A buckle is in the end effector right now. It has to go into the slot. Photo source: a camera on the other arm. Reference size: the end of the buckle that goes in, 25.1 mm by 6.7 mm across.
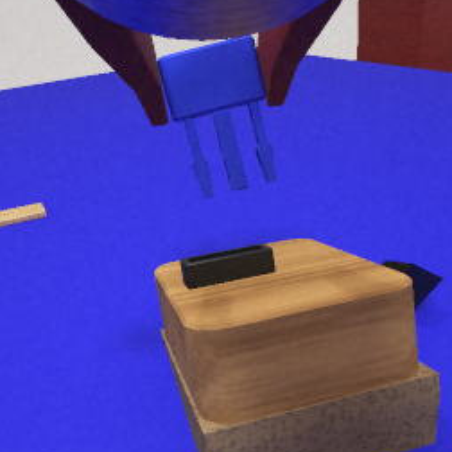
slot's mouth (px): (225, 253)
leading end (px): (239, 189)
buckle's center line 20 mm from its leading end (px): (223, 124)
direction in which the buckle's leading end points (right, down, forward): [0.24, 0.94, 0.24]
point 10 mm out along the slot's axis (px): (221, 224)
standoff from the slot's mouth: 2.22 cm
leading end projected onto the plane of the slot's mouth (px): (249, 258)
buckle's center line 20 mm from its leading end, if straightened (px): (230, 123)
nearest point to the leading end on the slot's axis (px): (215, 188)
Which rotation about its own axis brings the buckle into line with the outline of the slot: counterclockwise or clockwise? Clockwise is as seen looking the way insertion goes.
counterclockwise
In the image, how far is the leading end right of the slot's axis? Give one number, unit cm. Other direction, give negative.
+0.77
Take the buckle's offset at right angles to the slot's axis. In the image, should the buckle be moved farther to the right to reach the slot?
No
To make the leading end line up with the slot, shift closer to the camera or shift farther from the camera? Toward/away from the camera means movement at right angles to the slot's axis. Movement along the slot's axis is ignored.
farther
